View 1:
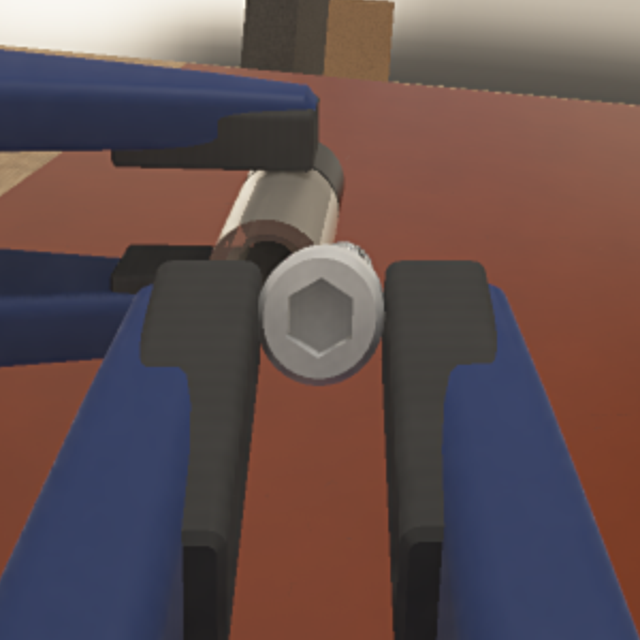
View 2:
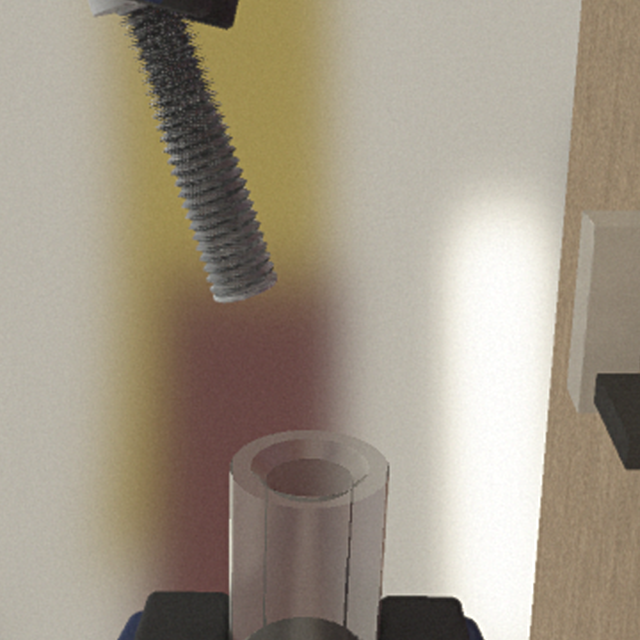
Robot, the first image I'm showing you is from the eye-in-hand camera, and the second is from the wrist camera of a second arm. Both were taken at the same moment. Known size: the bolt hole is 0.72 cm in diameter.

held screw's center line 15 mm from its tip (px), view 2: x=191, y=123
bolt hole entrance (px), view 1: x=266, y=277
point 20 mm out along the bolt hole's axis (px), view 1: x=234, y=374

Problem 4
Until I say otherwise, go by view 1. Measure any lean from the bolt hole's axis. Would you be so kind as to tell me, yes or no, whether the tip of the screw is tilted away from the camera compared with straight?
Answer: Yes

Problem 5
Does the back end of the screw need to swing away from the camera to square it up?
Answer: Yes
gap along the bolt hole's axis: 11.9 mm
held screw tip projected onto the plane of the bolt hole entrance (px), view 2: x=244, y=415
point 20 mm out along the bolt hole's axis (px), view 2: x=318, y=227
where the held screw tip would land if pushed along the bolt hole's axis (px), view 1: x=351, y=224
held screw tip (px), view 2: x=246, y=290
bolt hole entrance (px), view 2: x=310, y=465

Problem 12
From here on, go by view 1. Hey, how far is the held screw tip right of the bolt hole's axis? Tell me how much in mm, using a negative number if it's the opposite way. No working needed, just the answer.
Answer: 7.6

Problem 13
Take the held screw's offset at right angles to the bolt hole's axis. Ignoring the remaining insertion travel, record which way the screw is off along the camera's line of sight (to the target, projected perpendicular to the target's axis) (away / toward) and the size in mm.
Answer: Toward, 8.0 mm
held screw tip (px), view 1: x=343, y=273
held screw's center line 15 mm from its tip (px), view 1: x=332, y=292

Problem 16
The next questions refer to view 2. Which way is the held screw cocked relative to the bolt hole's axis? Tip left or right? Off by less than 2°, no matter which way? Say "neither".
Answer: right

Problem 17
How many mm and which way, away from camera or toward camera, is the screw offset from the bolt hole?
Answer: 9.4 mm away from the camera.
